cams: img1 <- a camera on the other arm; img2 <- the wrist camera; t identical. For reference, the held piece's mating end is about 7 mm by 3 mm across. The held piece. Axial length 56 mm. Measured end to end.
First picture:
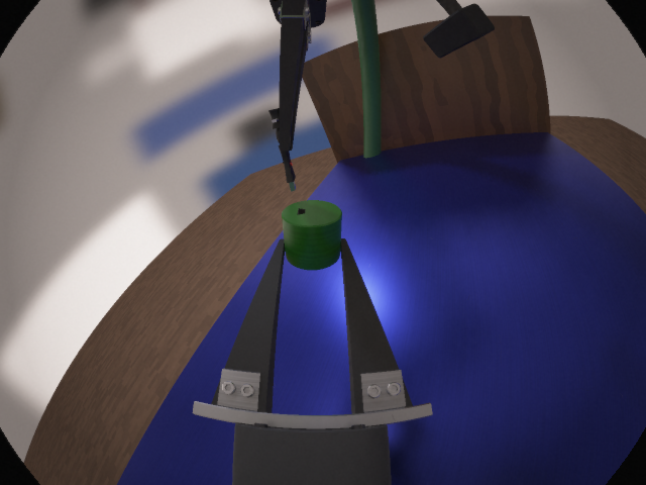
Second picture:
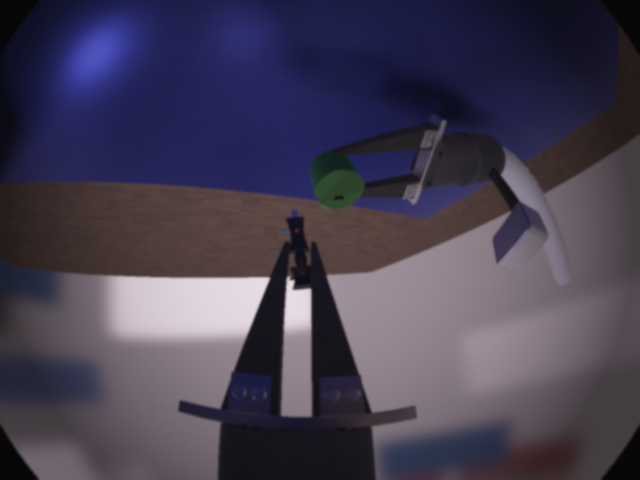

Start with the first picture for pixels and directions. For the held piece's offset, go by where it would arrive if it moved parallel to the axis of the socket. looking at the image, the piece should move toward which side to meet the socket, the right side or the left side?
the right side

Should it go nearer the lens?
Yes

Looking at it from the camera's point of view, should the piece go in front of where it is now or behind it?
front

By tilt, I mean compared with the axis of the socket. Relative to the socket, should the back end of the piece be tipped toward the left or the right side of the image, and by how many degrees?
Toward the right side, 9 degrees

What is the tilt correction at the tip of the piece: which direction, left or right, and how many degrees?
Left, 9°

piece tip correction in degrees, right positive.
-9
